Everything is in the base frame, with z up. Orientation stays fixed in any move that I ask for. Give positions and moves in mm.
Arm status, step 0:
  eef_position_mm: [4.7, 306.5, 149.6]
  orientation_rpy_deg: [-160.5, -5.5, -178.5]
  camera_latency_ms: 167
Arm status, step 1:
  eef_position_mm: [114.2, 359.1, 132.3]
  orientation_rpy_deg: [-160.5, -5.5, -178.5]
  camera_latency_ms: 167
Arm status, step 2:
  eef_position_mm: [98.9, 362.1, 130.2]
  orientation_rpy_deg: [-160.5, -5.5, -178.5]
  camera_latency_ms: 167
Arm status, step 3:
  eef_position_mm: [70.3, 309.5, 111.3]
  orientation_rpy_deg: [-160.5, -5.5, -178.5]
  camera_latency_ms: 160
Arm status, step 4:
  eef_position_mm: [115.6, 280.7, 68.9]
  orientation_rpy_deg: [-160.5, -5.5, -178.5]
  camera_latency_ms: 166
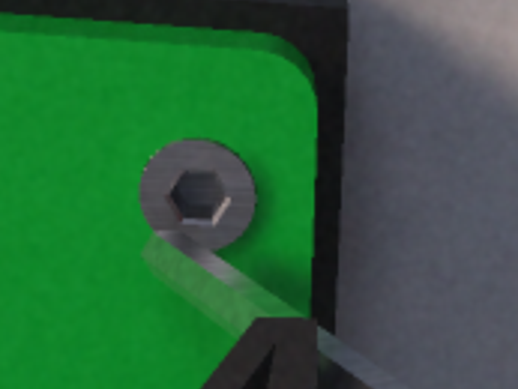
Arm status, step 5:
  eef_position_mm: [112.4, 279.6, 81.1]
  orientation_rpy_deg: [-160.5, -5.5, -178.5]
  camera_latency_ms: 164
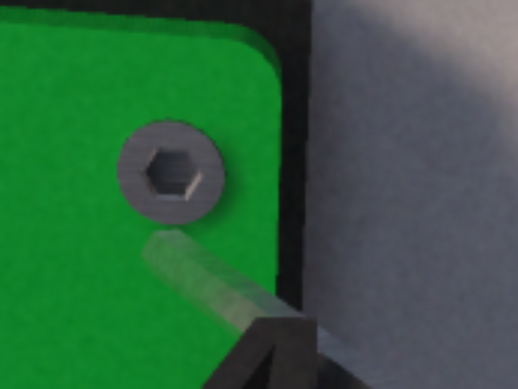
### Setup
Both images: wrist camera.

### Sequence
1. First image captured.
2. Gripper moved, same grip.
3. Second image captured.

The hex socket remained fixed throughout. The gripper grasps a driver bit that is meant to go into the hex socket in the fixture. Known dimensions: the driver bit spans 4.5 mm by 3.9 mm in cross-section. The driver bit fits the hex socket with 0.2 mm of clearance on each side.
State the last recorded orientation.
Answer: [-160.5, -5.5, -178.5]
